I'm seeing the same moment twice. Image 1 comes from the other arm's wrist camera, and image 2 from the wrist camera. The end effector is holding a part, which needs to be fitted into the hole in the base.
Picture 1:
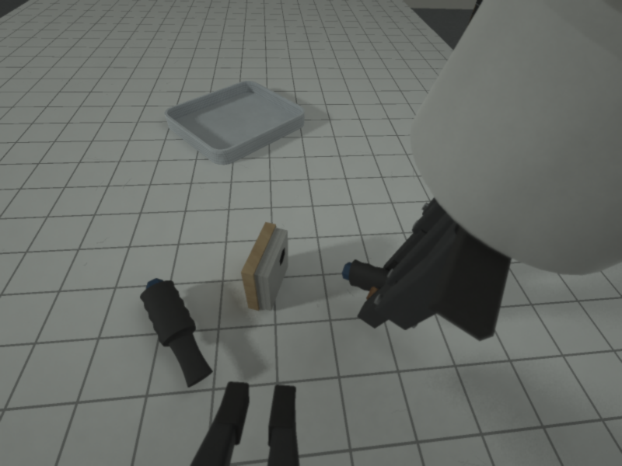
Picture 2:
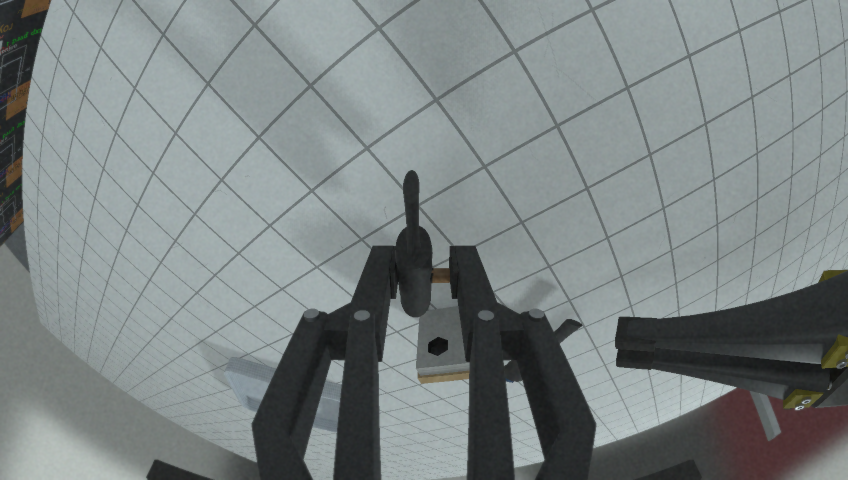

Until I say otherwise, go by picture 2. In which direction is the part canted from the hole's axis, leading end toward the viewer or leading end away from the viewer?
Away
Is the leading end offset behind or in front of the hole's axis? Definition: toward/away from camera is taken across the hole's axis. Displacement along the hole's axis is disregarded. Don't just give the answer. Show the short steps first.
Picture 2: leading end at (415, 301), hole at (437, 346)
Picture 1: leading end at (345, 269), hole at (282, 256)
Let g be the gap along the axis, d the offset away from picture 2's camera, and s the offset to the right in picture 2
s ≈ -0.7 mm
In picture 2 it looks 23.1 mm out along the axis: 0.58 g + 0.81 d = 23.1
In picture 1 it looks 41.0 mm out along the axis: 0.98 g + 0.19 d - 0.05 s = 41.0
Solving: g = 42.1 mm, d = -1.6 mm
Answer: In front
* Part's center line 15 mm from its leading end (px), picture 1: (367, 277)
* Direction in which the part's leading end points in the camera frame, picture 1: [-0.84, -0.25, 0.47]
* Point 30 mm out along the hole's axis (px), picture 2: (423, 314)
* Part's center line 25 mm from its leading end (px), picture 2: (414, 273)
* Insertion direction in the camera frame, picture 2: [0.27, 0.75, 0.60]
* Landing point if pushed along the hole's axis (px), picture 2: (437, 349)
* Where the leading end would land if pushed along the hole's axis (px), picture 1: (282, 254)
